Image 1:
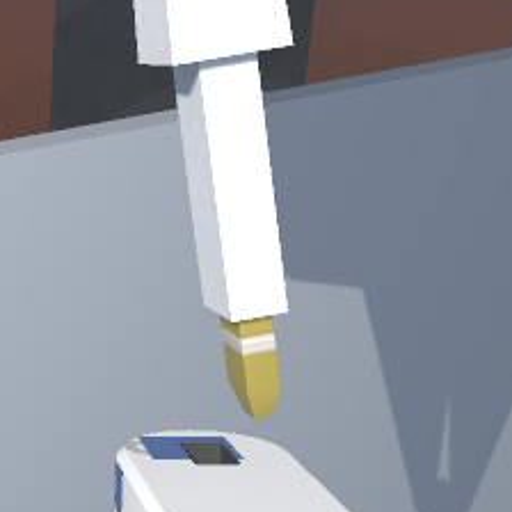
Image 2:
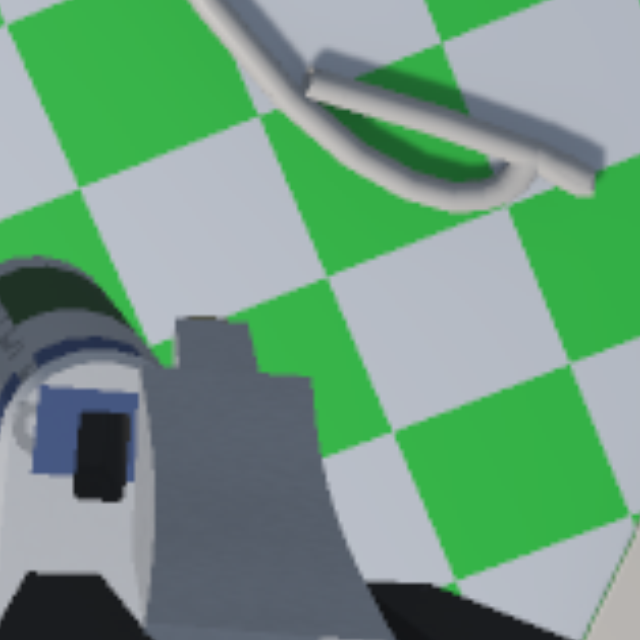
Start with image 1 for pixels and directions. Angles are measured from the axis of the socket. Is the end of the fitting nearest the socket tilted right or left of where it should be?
right

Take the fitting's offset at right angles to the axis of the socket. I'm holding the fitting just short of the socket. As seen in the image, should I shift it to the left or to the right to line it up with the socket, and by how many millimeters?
To the left, 3.6 mm

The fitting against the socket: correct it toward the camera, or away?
toward the camera

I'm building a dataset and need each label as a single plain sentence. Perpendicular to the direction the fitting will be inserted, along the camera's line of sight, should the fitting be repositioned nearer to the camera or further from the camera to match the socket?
It should be repositioned nearer to the camera.

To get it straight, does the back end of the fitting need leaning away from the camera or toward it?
Away from the camera
